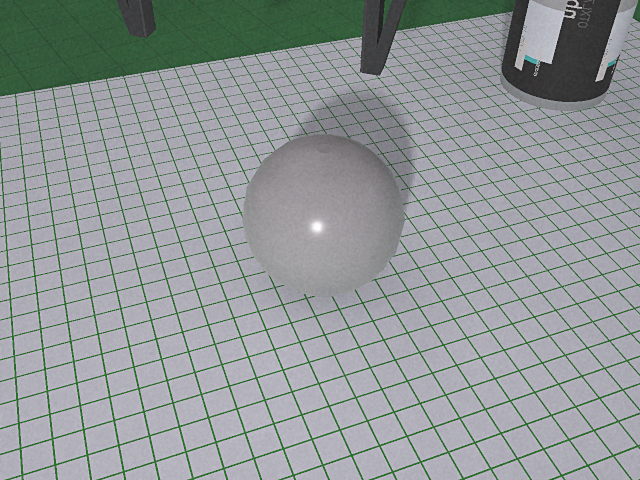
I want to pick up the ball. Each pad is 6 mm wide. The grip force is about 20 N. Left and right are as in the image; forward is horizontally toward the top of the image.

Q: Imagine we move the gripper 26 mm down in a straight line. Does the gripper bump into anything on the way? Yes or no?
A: No
